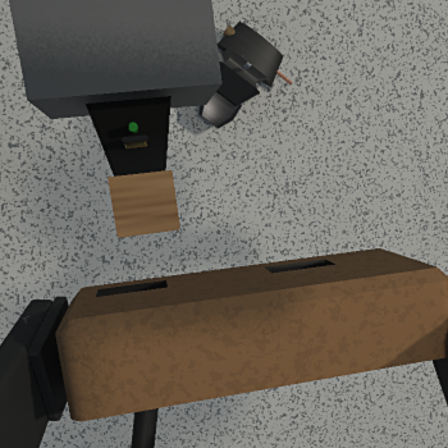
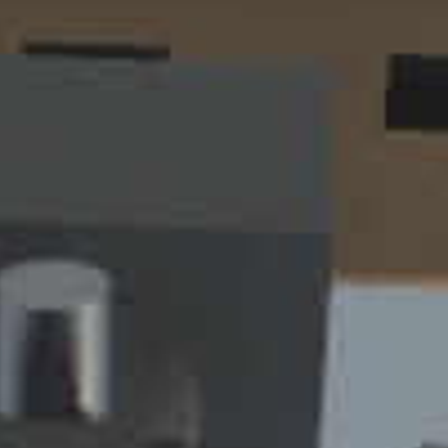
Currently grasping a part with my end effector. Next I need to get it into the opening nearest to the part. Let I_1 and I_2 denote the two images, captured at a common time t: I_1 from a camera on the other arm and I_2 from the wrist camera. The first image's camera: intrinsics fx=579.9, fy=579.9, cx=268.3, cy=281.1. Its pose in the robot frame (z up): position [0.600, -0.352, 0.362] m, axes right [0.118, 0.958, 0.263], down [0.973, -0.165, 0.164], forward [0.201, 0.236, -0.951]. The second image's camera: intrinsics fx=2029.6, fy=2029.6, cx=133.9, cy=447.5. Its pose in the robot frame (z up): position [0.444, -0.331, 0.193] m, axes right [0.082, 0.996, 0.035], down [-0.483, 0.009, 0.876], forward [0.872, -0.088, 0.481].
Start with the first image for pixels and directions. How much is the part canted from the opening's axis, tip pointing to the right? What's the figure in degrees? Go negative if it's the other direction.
1
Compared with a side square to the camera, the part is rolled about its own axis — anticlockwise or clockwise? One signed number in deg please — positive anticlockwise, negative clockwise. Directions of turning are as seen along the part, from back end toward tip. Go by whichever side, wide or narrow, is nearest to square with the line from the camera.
0
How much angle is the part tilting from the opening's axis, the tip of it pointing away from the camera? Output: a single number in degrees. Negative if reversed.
-2
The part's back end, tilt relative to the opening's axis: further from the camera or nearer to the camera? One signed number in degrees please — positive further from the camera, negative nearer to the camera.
2
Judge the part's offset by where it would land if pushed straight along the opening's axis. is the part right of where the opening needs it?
yes
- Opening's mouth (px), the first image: (132, 288)
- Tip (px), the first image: (149, 232)
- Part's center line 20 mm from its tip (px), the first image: (132, 123)
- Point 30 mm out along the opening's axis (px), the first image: (108, 124)
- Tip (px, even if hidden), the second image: (138, 117)
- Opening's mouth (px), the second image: (95, 82)
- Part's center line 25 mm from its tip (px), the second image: (114, 223)
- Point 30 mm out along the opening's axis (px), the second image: (65, 214)
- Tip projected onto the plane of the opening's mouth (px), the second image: (144, 77)
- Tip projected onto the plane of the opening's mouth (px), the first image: (156, 284)
